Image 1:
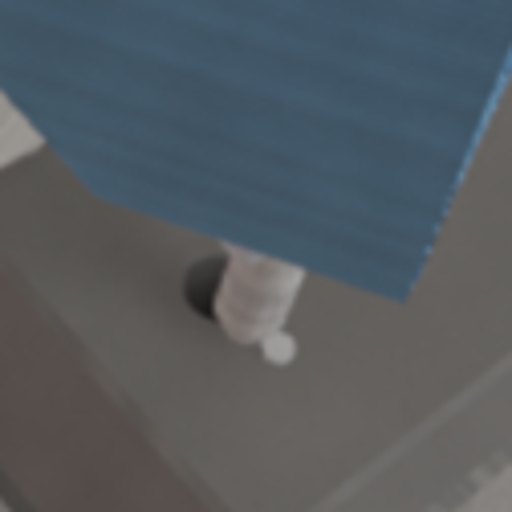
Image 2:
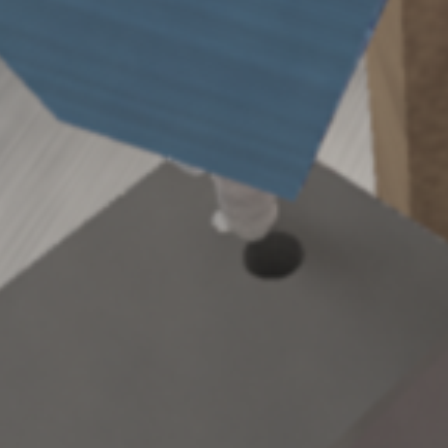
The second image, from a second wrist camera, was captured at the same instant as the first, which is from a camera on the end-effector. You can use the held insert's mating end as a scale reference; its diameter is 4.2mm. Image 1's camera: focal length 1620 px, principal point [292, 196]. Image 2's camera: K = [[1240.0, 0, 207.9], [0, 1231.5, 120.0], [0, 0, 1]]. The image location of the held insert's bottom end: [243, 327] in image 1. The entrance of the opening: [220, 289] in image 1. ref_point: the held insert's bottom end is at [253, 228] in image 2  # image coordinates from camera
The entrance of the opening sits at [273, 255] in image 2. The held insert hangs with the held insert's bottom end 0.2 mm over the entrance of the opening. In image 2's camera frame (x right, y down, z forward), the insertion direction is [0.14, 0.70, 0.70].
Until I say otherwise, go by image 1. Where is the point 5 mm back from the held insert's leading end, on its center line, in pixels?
[262, 279]
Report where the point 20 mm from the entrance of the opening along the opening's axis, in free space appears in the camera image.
[294, 73]
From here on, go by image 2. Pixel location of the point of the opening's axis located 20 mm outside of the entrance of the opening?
[240, 64]
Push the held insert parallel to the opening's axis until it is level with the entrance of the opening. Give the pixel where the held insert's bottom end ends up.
[253, 230]
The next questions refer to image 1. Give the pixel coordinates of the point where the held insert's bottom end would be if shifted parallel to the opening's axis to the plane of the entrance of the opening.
[243, 329]
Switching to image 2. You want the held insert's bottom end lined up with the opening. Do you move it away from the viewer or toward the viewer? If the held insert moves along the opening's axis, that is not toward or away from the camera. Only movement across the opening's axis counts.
toward
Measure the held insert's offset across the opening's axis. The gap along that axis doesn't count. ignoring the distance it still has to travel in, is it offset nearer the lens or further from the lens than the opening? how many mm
further from the lens, 2.8 mm
